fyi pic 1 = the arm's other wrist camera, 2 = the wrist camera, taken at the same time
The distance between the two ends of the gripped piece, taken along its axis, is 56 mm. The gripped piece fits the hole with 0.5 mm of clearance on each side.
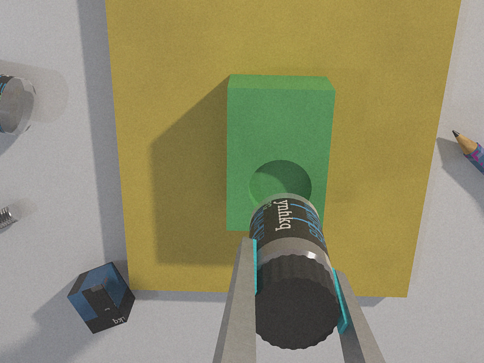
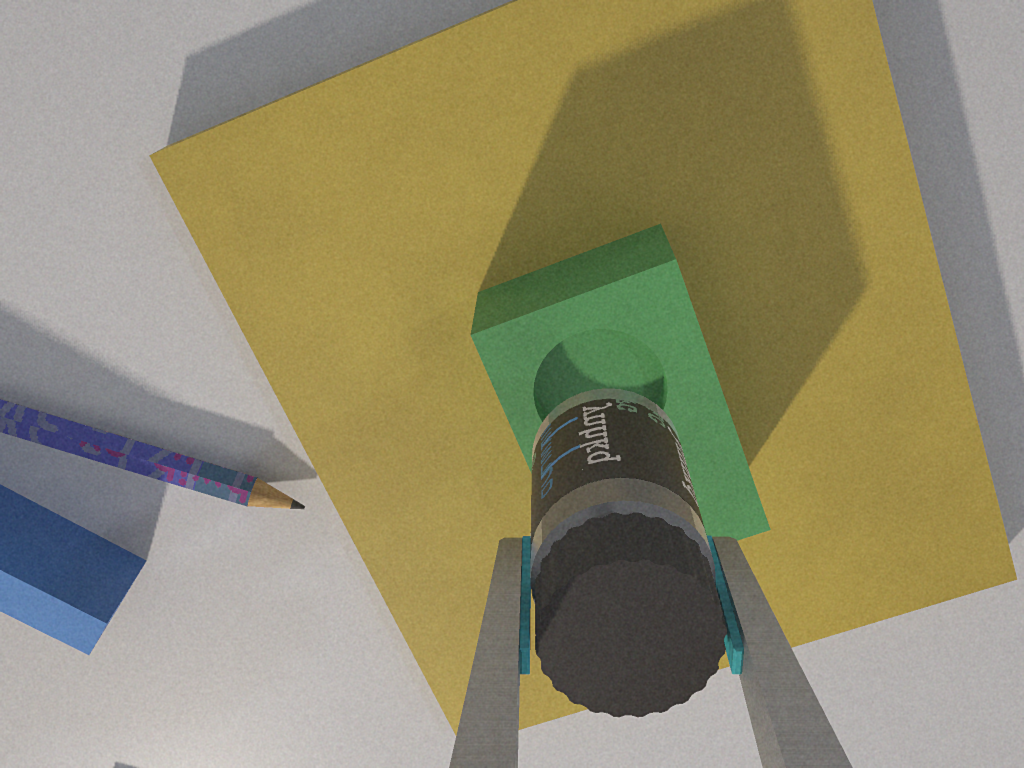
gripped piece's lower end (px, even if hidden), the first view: (284, 222)
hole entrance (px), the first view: (280, 189)
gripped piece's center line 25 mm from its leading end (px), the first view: (288, 256)
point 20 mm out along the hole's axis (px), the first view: (282, 209)
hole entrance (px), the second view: (600, 391)
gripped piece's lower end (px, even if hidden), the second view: (605, 451)
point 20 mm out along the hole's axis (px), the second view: (606, 433)
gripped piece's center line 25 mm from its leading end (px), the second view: (614, 521)
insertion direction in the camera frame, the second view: [0.02, -0.39, 0.92]
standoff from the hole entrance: 29.0 mm
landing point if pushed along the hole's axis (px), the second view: (597, 388)
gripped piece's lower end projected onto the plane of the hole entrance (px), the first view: (280, 191)

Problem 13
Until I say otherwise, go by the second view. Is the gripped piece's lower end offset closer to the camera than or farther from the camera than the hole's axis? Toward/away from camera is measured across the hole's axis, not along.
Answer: closer

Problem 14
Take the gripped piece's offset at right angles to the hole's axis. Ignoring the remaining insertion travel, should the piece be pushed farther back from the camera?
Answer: Yes.

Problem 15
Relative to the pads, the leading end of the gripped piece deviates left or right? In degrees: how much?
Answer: 0°
